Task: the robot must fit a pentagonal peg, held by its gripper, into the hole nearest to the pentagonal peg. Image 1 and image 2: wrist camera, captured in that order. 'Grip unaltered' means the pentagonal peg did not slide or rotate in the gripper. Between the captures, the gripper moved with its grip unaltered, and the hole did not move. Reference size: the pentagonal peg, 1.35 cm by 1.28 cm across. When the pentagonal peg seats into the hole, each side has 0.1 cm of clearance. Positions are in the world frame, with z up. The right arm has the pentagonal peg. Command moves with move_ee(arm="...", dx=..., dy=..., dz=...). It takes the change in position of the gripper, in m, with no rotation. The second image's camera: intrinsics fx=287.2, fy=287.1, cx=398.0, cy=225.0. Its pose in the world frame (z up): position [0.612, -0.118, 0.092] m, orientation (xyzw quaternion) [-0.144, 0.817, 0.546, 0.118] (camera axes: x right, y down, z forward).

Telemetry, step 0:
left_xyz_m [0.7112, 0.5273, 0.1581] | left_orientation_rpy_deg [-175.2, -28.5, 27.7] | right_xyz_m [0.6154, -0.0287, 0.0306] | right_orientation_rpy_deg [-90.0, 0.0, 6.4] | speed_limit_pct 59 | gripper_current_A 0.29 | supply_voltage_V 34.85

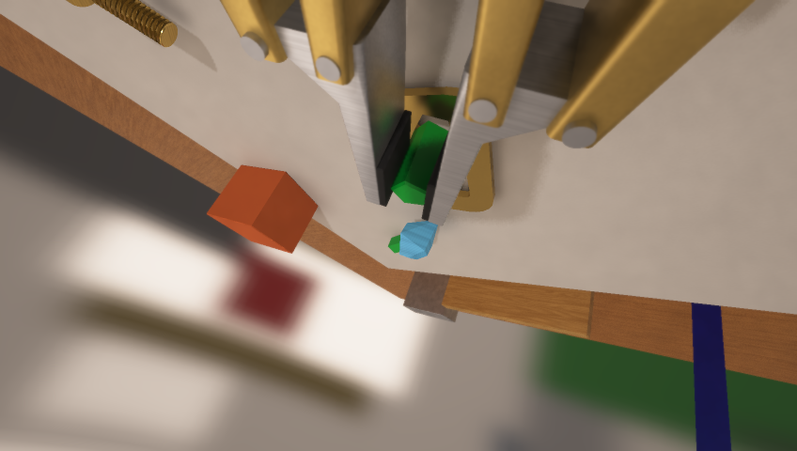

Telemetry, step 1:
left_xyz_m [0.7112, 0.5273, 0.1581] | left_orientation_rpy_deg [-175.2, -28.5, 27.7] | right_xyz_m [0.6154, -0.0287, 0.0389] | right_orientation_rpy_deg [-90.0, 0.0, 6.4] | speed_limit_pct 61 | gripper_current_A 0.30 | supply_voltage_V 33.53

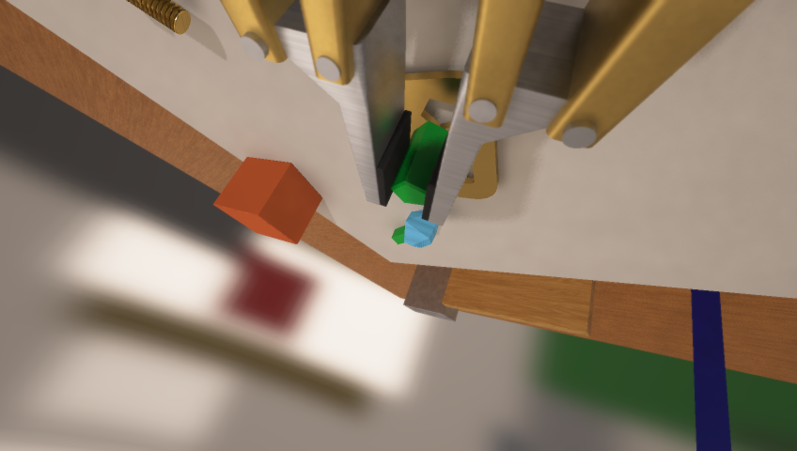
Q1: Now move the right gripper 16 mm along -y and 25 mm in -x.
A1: move_ee(arm="right", dx=-0.0250, dy=-0.0160, dz=0.0000)

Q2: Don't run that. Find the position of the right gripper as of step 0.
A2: [0.6154, -0.0287, 0.0306]
